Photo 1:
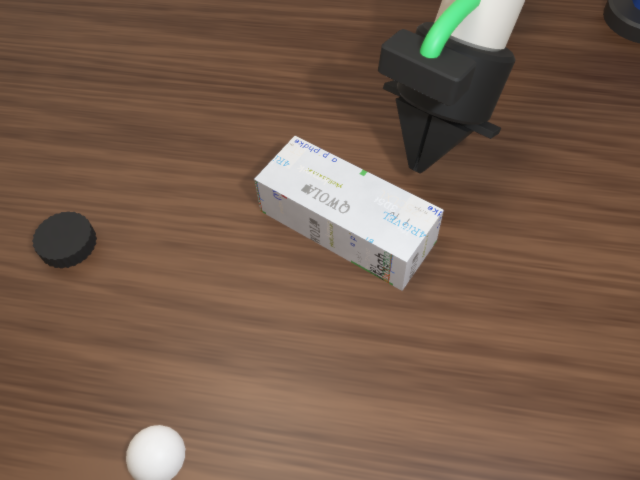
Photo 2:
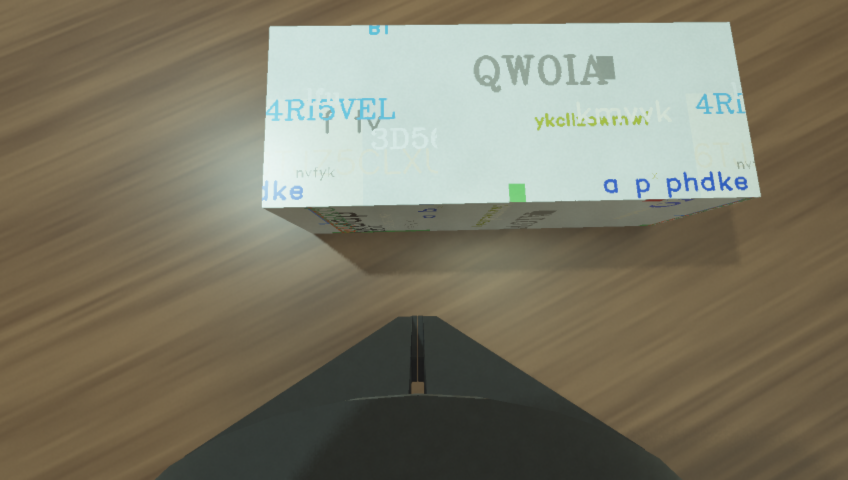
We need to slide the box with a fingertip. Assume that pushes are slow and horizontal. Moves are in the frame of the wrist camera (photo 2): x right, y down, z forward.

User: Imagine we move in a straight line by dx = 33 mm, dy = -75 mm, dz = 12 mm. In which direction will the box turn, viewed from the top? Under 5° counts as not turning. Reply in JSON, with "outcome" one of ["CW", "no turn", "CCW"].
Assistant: {"outcome": "no turn"}

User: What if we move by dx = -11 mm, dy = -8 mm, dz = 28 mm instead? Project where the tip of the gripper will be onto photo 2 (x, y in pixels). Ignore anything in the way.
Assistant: (391, 288)

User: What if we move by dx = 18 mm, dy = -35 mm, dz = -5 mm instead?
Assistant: (476, 216)

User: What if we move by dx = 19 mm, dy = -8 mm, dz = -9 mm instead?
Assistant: (482, 306)

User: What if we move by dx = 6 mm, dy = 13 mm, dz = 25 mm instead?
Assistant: (434, 340)

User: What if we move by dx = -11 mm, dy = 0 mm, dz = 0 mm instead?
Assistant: (384, 327)
